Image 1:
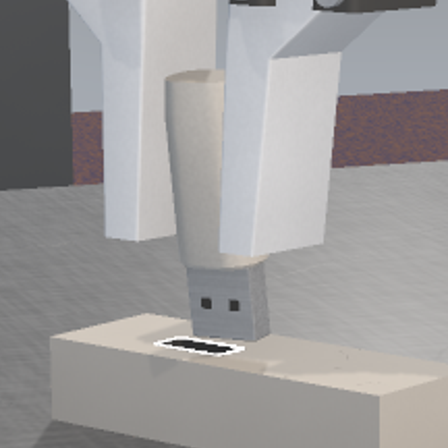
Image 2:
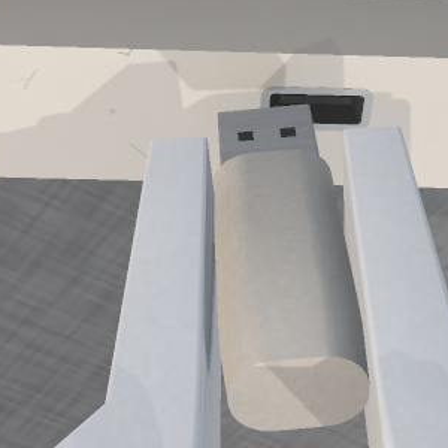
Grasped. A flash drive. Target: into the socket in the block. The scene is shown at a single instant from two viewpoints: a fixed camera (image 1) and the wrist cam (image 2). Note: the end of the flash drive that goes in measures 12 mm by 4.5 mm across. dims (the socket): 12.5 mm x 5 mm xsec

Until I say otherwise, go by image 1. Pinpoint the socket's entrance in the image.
(199, 346)
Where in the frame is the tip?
(231, 335)
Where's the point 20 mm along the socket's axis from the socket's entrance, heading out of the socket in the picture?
(196, 222)
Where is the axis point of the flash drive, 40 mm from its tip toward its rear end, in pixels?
(207, 86)
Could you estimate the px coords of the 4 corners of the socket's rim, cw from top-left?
(159, 343), (180, 338), (239, 348), (218, 354)
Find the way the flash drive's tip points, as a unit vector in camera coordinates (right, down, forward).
[0.11, 0.96, 0.25]
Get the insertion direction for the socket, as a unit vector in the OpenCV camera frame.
[0.03, 0.98, 0.20]
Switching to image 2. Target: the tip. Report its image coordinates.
(264, 121)
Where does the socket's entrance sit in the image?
(316, 109)
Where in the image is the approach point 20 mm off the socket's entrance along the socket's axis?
(332, 225)
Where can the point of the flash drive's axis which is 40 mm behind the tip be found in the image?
(296, 380)
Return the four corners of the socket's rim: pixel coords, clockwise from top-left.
(270, 93), (365, 95), (360, 124), (267, 122)
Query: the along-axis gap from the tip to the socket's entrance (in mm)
2.7 mm
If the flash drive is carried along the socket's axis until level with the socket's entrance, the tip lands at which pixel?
(263, 107)
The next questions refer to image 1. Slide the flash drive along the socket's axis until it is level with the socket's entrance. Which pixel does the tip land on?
(232, 352)
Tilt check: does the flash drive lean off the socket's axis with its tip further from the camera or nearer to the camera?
further
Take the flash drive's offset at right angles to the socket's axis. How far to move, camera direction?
4.8 mm away from the camera.
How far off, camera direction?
4.8 mm too close to the camera.
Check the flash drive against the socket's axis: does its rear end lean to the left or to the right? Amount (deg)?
left, 4 deg
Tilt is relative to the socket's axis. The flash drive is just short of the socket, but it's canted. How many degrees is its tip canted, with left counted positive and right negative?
-4°
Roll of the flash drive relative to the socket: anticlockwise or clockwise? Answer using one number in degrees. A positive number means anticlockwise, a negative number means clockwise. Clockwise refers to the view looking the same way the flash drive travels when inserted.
7
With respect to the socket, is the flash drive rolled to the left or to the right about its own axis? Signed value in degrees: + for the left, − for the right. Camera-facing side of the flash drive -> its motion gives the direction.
-7
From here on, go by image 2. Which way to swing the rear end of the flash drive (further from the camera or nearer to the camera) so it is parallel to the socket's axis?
further
